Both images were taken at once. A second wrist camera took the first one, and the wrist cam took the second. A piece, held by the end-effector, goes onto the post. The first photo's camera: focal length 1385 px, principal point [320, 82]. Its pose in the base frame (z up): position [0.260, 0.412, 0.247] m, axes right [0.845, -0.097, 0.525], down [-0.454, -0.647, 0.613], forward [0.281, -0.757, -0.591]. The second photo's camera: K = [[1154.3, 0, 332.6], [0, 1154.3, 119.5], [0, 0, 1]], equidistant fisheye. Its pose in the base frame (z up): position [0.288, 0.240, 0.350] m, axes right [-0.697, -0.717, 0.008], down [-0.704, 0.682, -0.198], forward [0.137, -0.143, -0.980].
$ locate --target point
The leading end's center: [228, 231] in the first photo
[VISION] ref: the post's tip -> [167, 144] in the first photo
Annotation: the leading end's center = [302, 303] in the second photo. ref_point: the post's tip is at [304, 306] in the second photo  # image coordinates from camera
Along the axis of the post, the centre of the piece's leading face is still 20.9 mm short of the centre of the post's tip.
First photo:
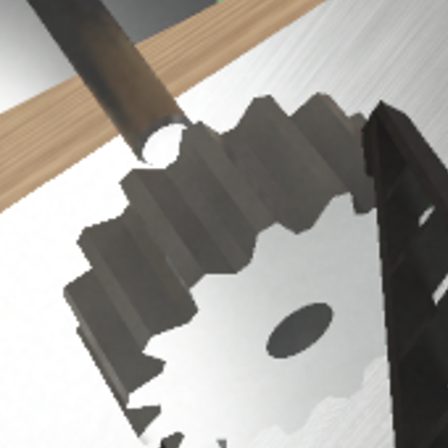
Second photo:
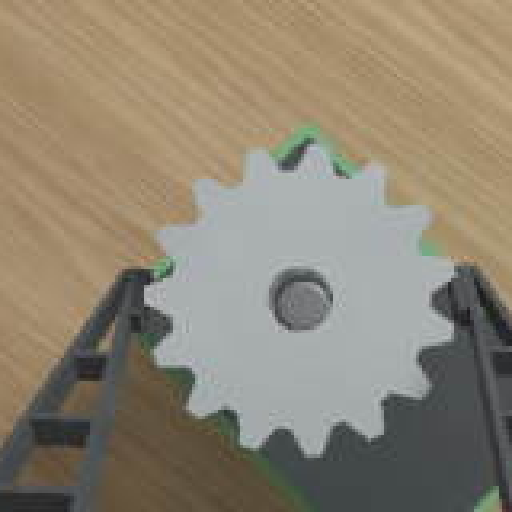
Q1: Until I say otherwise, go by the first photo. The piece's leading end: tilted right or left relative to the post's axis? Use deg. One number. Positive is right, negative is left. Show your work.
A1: Leading end at [228, 231]
20 mm back along its center line: [295, 324]
If it were straight, that would be at [295, 324]
The difference has a component of 0.2 px left
At about 6.94 px/mm, that's 0.2 / 6.94 = 0.0 mm
Its tail end leans asin(0.0 / 20) = 0° that way
Answer: 0

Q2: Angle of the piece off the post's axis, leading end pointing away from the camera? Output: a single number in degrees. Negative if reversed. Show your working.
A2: If it were straight, the piece would be seen about 56° from end-on
It's seen about 56° from end-on
Its tail end leans 56 - 56 = 0°
Answer: 0

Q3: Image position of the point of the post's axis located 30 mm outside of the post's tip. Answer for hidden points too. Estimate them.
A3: [259, 272]

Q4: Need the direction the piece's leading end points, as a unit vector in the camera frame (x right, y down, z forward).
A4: [-0.52, -0.61, 0.59]

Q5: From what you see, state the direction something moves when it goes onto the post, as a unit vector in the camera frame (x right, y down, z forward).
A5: [-0.53, -0.61, 0.59]

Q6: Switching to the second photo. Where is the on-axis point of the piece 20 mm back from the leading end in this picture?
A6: [300, 299]

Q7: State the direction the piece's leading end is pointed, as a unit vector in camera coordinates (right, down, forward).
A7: [-0.01, 0.19, 0.98]

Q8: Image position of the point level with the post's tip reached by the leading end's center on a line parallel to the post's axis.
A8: [304, 307]

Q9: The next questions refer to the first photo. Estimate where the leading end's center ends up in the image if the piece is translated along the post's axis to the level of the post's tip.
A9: [166, 144]

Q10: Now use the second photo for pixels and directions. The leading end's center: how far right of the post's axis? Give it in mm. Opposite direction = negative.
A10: 0.0
